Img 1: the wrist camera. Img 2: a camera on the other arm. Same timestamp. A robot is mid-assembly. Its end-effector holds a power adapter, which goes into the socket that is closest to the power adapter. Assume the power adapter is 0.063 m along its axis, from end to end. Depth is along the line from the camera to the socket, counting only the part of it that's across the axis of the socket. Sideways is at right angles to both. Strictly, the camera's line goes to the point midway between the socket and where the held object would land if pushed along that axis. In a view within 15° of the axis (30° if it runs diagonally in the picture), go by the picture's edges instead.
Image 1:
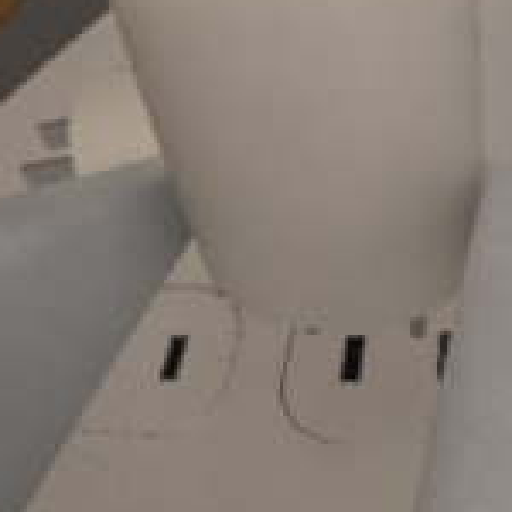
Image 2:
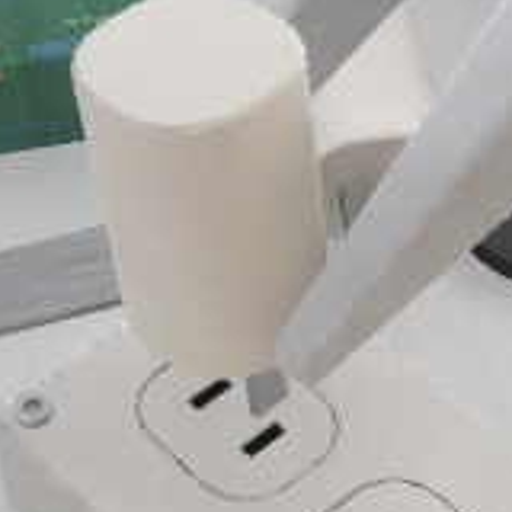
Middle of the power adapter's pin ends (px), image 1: [367, 317]
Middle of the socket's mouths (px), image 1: [400, 357]
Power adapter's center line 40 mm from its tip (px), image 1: [311, 53]
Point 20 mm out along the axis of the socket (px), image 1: [361, 260]
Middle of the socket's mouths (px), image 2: [236, 415]
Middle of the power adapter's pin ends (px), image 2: [242, 385]
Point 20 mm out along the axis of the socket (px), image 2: [230, 334]
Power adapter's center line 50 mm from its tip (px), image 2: [199, 133]
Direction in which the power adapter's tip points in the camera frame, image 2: [0.08, 0.73, 0.67]
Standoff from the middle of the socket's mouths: 9 mm
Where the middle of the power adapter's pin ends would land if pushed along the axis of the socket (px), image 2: [245, 422]
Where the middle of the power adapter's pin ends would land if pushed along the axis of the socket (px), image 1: [385, 358]
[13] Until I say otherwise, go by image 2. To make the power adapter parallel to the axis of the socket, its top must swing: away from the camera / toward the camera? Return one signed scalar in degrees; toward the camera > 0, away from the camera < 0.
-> 5
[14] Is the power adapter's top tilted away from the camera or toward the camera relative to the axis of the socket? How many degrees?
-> Away, 5 degrees
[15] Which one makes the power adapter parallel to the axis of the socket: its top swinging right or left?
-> Right
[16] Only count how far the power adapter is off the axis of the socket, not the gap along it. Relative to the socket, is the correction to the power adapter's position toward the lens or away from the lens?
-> Away from the lens
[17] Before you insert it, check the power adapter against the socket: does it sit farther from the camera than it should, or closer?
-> Closer
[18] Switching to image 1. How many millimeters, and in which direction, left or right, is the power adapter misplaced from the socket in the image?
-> 2 mm, left
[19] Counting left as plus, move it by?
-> -2 mm
